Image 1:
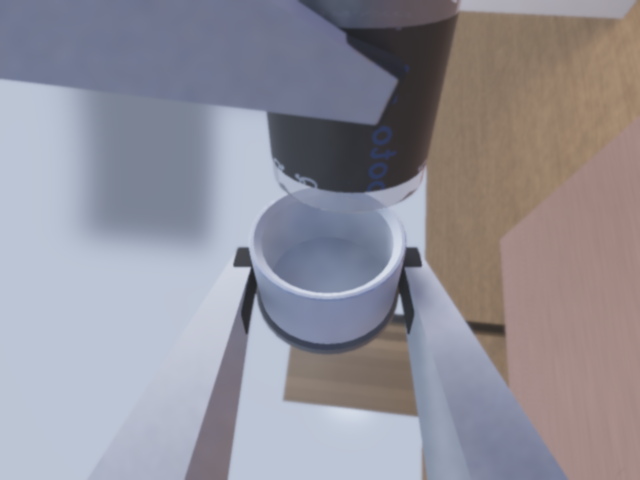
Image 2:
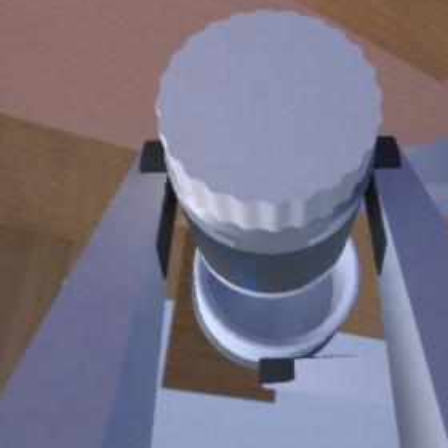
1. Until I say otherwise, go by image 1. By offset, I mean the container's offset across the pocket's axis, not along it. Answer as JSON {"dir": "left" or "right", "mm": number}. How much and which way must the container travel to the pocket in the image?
{"dir": "left", "mm": 5}
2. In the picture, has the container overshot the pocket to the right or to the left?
It has overshot to the right.
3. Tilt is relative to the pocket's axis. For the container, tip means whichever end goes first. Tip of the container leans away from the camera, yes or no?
No
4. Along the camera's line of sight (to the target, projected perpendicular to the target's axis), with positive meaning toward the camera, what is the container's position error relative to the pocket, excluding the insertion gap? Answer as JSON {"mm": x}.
{"mm": -4}
